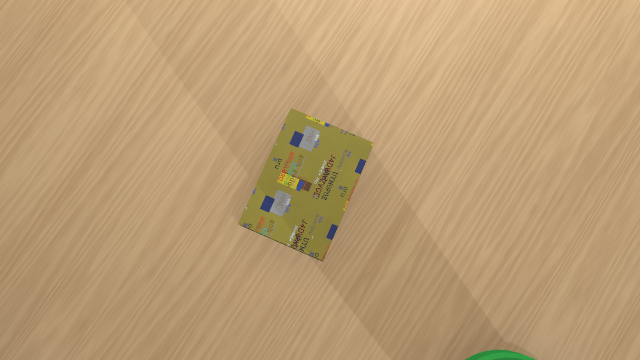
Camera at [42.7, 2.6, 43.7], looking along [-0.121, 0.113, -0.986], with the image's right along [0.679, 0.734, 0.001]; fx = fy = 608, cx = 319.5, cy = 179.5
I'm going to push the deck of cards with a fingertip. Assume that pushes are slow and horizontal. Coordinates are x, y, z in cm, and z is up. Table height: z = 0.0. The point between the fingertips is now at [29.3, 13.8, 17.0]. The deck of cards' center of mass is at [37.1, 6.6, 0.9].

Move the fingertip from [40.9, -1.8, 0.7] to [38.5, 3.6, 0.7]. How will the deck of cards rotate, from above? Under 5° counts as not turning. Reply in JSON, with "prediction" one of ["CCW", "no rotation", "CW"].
{"prediction": "no rotation"}
